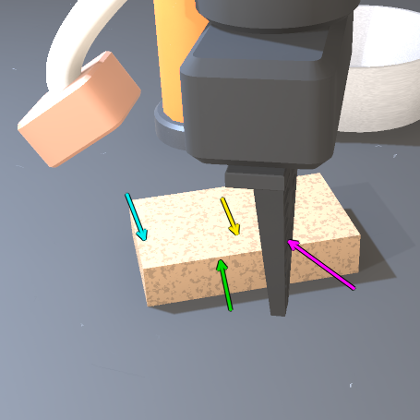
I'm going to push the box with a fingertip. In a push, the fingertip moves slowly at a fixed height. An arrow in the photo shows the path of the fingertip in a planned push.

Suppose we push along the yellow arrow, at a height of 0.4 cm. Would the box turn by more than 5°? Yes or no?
No
